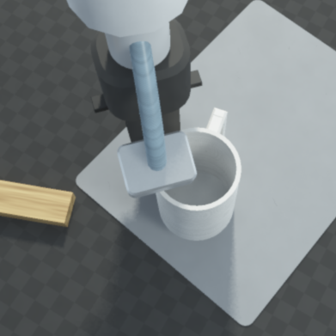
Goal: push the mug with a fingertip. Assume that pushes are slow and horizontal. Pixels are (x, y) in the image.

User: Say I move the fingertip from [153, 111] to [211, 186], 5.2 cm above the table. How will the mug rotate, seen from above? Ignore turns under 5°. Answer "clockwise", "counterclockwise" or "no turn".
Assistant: clockwise
